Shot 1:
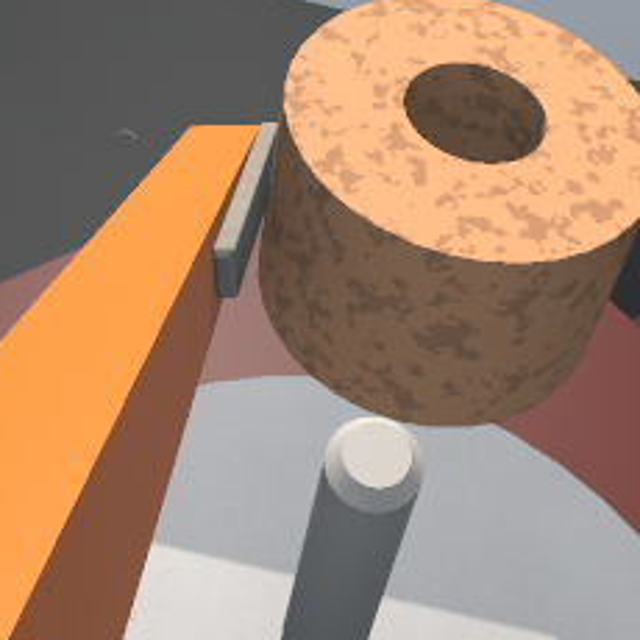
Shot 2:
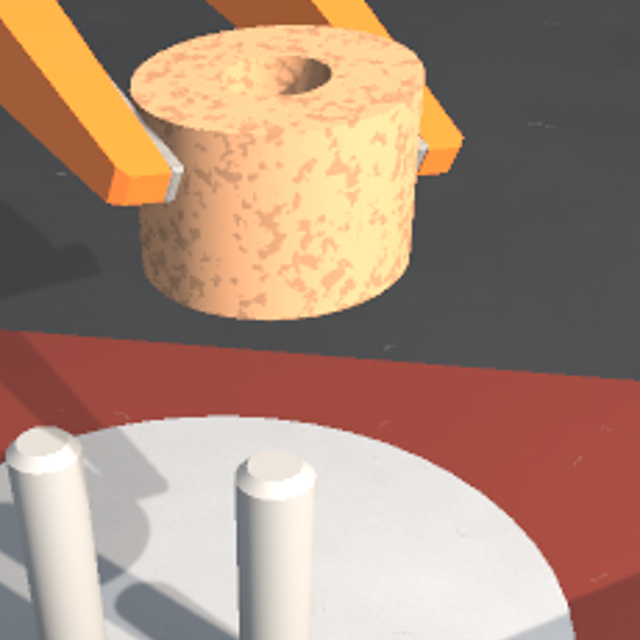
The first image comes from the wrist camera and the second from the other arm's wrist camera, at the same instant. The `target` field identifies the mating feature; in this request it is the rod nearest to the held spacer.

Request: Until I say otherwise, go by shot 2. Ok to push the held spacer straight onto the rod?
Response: Yes. It's lined up and straight, so push it straight on.
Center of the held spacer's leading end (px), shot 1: (428, 273)
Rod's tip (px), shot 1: (377, 454)
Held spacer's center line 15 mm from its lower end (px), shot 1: (462, 157)
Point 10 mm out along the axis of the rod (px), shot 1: (393, 399)
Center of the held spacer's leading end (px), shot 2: (274, 255)
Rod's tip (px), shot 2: (274, 465)
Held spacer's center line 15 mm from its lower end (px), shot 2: (275, 126)
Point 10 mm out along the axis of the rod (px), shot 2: (274, 401)
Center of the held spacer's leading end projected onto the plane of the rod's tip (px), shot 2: (275, 465)
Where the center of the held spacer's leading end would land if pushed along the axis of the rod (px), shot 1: (376, 454)
